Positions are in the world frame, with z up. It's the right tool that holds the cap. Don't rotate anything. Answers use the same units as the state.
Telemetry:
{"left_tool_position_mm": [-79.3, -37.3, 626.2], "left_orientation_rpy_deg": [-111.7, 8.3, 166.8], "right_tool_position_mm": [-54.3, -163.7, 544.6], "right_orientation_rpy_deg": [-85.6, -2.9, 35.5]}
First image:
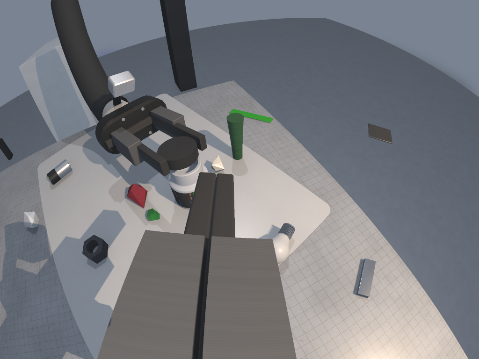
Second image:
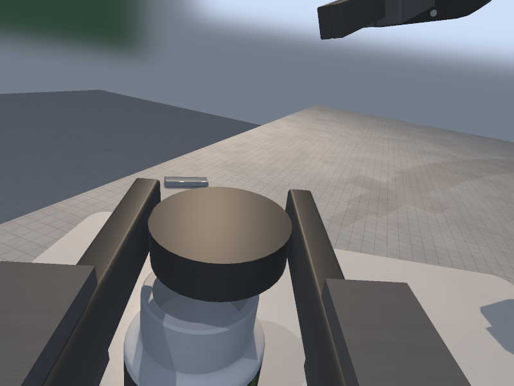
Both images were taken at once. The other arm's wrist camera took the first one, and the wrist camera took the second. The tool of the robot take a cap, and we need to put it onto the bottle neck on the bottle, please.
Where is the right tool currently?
[-54.3, -163.7, 544.6]

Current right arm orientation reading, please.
[-85.6, -2.9, 35.5]
